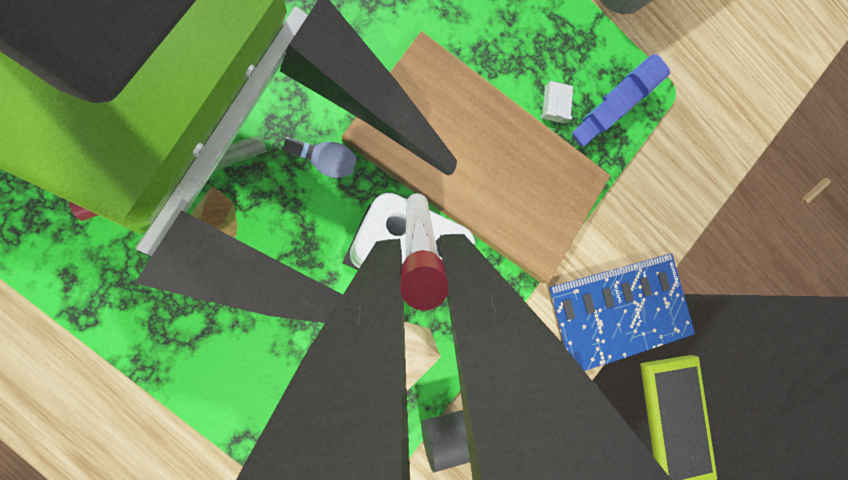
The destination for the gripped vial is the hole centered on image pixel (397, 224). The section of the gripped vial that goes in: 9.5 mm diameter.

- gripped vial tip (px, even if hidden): (417, 203)
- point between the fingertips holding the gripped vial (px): (420, 243)
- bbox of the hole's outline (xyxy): [385, 212, 409, 236]
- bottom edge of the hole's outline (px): (397, 236)
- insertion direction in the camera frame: [-0.21, 0.11, 0.97]
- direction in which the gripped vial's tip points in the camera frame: [-0.03, -0.30, 0.95]
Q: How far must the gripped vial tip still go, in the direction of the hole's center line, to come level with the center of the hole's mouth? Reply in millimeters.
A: Hard to tell when looking along the axis: about 0 to 12 mm. A look from the side would help.
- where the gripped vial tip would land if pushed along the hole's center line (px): (415, 205)
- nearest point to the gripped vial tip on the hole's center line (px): (399, 223)
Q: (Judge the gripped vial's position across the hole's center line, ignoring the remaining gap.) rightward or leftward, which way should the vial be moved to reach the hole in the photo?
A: leftward
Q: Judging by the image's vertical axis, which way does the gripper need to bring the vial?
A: Down
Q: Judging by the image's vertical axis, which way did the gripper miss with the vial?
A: Up
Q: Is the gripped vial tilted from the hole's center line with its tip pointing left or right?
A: right
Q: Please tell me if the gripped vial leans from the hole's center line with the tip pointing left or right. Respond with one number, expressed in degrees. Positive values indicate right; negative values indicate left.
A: +9.4
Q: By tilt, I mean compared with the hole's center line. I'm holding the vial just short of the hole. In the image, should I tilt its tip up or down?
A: Down
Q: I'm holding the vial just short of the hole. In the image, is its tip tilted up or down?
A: Up
